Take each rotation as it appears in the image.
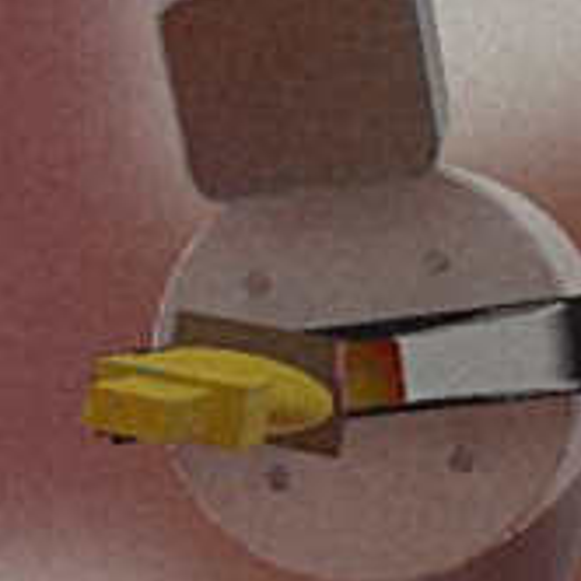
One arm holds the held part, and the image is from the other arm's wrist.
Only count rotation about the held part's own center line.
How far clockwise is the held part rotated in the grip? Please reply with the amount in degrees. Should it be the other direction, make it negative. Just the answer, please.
17
